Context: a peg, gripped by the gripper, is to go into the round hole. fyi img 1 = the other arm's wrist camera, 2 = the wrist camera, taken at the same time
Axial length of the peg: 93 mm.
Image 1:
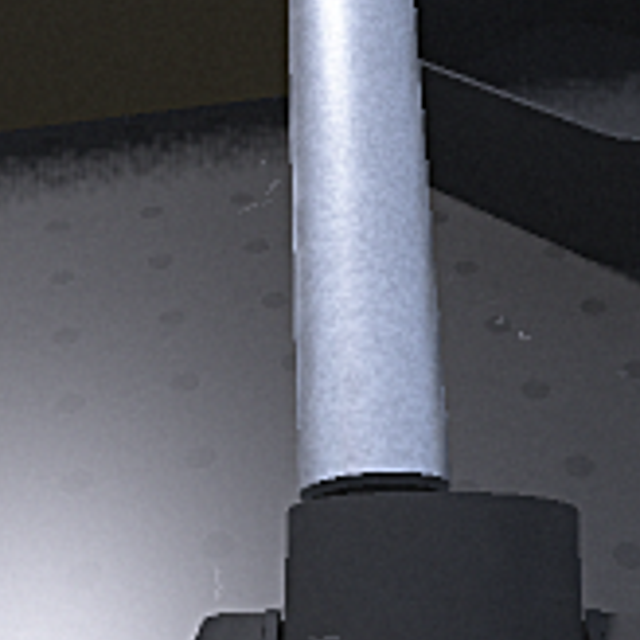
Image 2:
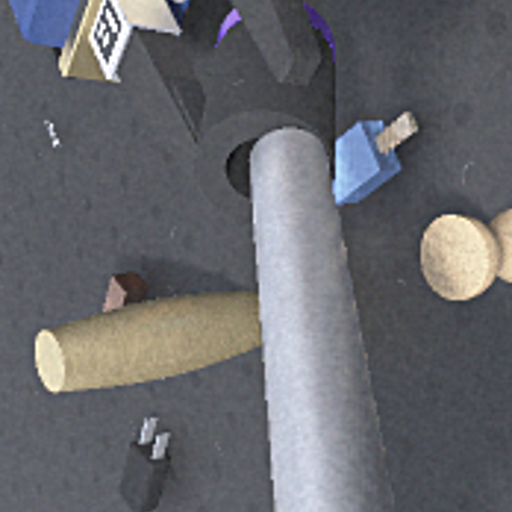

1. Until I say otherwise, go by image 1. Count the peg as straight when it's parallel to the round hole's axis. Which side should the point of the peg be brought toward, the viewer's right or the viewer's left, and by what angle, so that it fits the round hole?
The viewer's left, 4°
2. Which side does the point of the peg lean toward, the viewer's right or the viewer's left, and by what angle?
The viewer's right, 4°
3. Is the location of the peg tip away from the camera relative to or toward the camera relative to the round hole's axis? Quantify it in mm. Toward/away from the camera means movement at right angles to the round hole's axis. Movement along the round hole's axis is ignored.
away, 2.4 mm
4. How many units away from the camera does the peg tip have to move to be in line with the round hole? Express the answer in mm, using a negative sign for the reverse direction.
-2.4
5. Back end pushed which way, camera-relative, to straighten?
Toward the camera.
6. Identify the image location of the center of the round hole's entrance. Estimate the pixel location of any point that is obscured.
[433, 512]
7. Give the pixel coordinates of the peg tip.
[375, 500]
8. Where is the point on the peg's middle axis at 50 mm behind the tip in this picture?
[354, 61]
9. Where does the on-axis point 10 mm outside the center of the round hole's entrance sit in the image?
[433, 406]
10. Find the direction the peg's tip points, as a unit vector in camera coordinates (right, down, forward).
[0.07, 0.91, -0.41]
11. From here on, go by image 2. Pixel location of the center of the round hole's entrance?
[265, 171]
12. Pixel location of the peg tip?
[288, 159]
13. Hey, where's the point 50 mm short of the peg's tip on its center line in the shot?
[314, 355]
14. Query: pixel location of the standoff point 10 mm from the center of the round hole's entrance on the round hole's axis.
[262, 203]
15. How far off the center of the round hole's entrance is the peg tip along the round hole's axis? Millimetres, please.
1.4 mm
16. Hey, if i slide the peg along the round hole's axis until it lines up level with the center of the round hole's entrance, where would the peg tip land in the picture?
[288, 154]
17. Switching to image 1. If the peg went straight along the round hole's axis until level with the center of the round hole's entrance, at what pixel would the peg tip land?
[375, 515]
